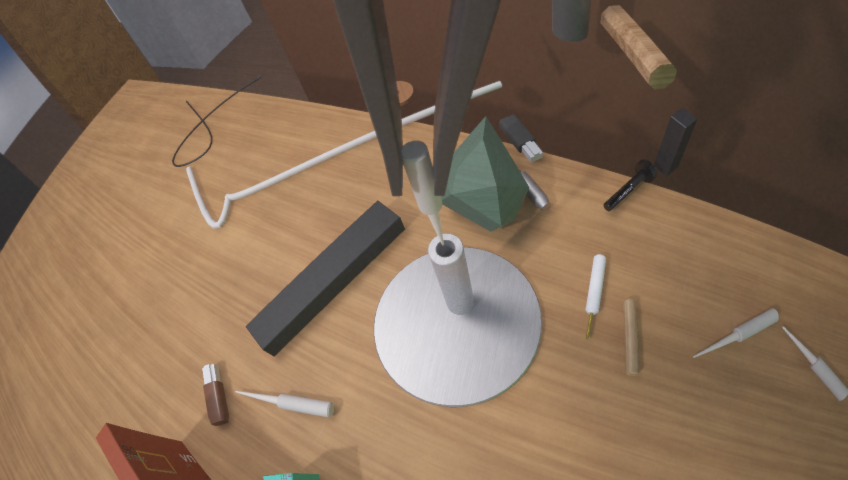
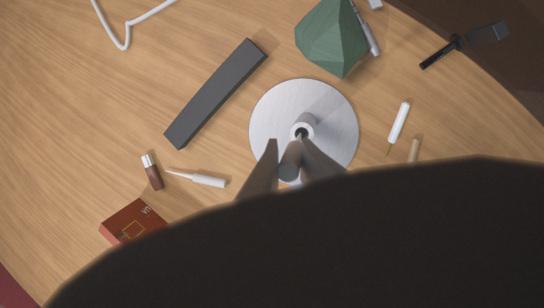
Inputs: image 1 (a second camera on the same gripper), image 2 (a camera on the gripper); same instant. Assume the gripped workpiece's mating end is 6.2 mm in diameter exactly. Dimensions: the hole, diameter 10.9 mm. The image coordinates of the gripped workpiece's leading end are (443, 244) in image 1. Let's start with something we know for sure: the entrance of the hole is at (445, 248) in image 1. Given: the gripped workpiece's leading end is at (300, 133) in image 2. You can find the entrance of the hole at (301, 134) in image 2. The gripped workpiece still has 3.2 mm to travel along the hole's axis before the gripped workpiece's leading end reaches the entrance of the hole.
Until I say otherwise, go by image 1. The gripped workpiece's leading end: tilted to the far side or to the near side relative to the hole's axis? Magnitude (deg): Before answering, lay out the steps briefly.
Leading end at (443, 244)
50 mm back along its center line: (426, 193)
If it were straight, that would be at (426, 187)
The difference has a component of 5.1 px to the near side
At about 1.81 px/mm, that's 5.1 / 1.81 = 2.8 mm
Its back end leans asin(2.8 / 50) = 3° that way, so its leading end points to the far side
So: Far side, 3°
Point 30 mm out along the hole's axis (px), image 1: (436, 218)
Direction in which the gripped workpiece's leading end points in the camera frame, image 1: [0.18, 0.45, 0.88]
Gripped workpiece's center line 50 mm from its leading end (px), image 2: (293, 153)
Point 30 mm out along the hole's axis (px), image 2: (298, 142)
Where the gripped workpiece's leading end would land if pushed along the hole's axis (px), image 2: (300, 132)
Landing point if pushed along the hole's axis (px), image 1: (443, 247)
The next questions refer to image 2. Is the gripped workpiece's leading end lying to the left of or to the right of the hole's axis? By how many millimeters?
Left, 0.8 mm
